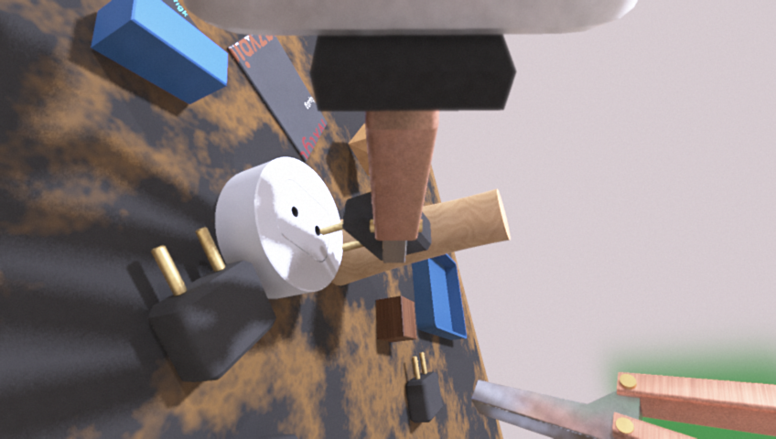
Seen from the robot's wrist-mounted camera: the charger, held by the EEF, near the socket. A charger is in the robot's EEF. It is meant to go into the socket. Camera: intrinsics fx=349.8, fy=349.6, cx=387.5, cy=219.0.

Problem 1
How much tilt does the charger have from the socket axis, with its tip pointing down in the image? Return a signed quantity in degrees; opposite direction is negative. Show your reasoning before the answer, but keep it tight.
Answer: Tip at (332, 240)
20 mm back along its center line: (364, 231)
If it were straight, that would be at (365, 232)
The difference has a component of 0.9 px up in the image
At about 1.96 px/mm, that's 0.9 / 1.96 = 0.5 mm
Its rear end leans asin(0.5 / 20) = 1° that way, so its tip points down in the image
Answer: +1

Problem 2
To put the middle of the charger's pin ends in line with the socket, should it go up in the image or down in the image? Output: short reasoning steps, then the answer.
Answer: Tip at (332, 240), socket at (306, 221)
Gap along the axis ≈ 5.6 mm
Pushed straight in, it lands at (324, 242)
Its miss has a component of 24.7 px down in the image
Scale that way ≈ 1.91 px/mm
Offset = 24.7 / 1.91 = 12.9 mm
Answer: up

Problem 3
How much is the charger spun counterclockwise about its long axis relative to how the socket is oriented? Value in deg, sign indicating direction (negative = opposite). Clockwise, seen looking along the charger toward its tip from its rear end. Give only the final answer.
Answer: 0

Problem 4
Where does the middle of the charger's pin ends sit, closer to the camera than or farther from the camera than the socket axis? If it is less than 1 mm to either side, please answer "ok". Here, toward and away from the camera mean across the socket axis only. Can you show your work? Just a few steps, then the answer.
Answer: Tip at (332, 240), socket at (306, 221)
Gap along the axis ≈ 5.6 mm
Pushed straight in, it lands at (324, 242)
Its miss has a component of 11.2 px farther from the camera
Scale that way ≈ 1.07 px/mm
Offset = 11.2 / 1.07 = 10.5 mm
Answer: farther

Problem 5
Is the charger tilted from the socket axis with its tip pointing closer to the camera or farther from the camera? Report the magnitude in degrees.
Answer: 2° farther
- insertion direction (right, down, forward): [-0.90, 0.23, 0.37]
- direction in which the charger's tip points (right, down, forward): [-0.88, 0.25, 0.41]
